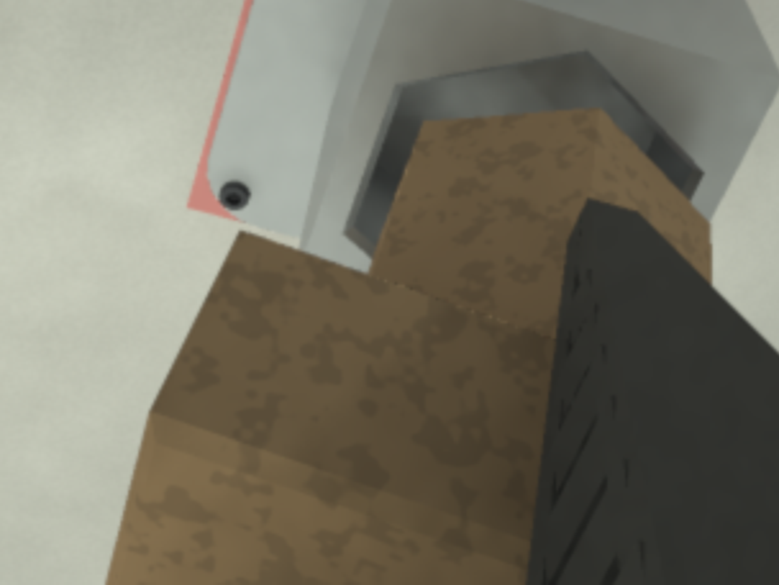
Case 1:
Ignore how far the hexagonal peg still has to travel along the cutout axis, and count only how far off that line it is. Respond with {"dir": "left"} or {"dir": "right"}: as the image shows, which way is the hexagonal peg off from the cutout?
{"dir": "right"}
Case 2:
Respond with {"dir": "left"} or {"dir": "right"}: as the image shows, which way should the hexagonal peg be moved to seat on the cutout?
{"dir": "left"}
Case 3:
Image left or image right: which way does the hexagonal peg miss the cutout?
Image right
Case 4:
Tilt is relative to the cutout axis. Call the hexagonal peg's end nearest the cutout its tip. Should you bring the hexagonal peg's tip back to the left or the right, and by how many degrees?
The left, 10°
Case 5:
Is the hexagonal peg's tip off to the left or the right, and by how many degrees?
The right, 10°
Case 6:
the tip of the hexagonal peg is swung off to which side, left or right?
right
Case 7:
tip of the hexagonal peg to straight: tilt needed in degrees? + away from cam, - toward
+4°
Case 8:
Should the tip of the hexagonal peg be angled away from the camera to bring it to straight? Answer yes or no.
yes
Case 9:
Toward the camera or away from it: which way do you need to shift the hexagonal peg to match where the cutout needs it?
Toward
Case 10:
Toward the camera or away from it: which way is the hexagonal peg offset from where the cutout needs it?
Away
